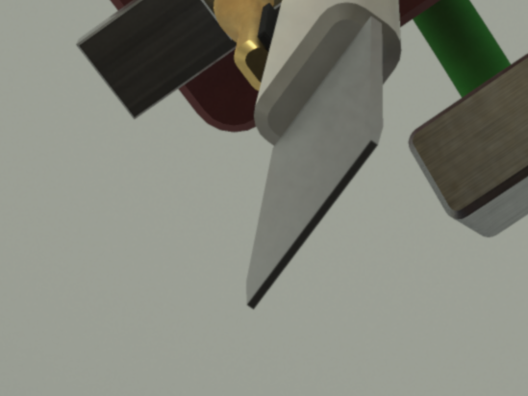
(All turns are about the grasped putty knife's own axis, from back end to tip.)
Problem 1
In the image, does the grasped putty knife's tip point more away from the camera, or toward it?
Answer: Toward
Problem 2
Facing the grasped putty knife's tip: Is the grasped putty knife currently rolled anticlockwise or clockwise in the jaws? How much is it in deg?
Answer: 18° anticlockwise
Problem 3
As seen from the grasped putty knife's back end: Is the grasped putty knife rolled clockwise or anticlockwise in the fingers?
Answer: Clockwise
